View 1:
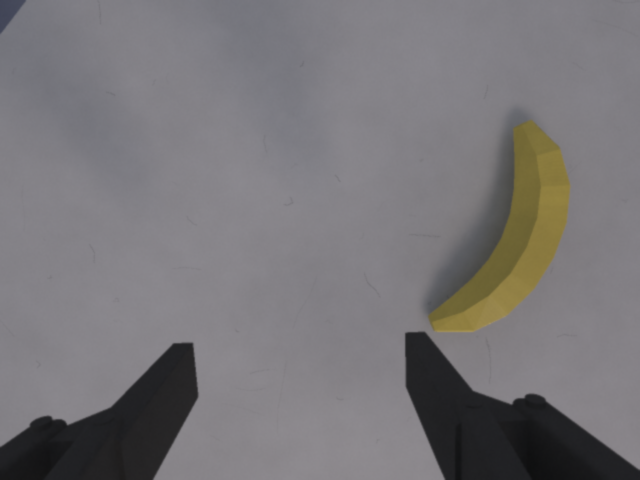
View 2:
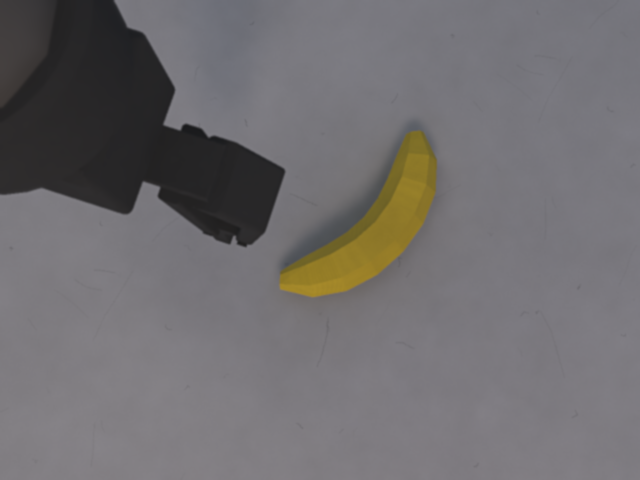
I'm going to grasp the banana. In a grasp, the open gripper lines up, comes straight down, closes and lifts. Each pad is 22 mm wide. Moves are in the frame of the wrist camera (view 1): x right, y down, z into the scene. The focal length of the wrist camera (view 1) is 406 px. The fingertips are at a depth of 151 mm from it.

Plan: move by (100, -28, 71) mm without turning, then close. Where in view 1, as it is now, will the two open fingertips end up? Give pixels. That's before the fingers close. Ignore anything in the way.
(418, 277) and (561, 270)

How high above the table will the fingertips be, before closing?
5 mm

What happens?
It's held firmly, and lifts cleanly.
